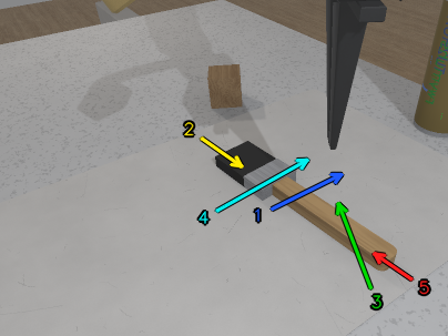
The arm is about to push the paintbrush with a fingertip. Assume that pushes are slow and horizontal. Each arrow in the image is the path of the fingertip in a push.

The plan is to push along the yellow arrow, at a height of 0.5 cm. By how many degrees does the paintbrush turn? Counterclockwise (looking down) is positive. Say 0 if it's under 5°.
0
